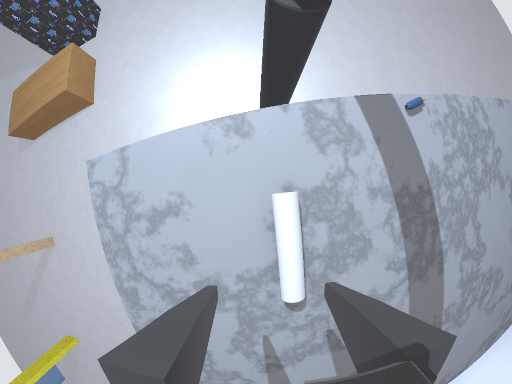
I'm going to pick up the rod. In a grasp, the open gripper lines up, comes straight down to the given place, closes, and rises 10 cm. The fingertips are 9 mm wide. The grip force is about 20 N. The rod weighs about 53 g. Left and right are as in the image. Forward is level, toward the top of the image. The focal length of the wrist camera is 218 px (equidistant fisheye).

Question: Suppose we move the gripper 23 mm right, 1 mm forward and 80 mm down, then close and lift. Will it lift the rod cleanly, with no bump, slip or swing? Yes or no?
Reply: No
